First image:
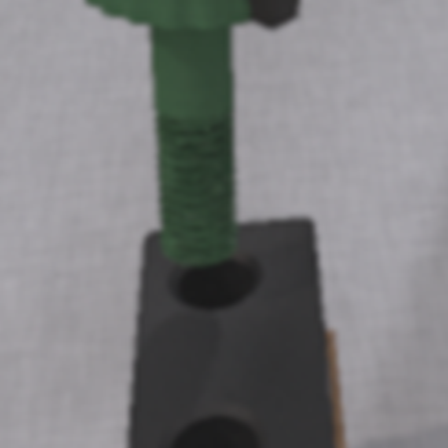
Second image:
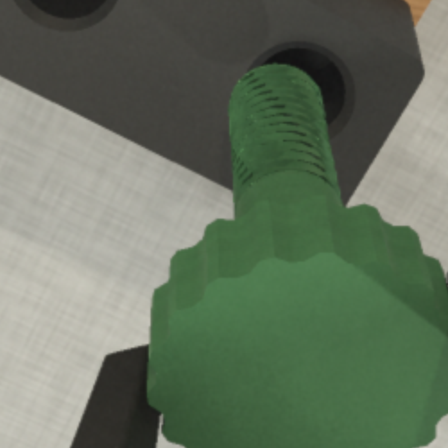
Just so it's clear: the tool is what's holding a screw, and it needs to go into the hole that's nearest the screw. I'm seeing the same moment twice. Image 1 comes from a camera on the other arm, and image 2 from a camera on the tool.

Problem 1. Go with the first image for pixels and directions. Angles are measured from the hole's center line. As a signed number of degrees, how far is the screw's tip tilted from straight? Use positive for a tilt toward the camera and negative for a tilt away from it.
+9°
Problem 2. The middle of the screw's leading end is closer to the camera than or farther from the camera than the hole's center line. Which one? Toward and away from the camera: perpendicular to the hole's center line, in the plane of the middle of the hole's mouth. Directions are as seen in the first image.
Closer
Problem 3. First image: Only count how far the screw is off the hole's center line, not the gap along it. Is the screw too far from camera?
No
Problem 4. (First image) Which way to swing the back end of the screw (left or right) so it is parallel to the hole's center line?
Left
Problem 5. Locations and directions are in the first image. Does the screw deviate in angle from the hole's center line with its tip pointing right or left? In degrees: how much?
7° left
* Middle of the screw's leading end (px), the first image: [199, 246]
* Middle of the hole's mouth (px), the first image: [215, 277]
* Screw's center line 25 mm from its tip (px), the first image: [195, 138]
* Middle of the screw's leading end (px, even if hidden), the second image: [275, 103]
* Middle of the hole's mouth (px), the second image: [298, 95]
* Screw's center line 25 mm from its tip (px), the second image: [285, 186]
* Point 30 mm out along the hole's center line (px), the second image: [292, 160]
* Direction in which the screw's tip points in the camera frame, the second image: [-0.08, -0.51, 0.86]
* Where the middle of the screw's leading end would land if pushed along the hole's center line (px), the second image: [278, 77]
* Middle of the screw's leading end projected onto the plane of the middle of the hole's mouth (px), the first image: [208, 293]
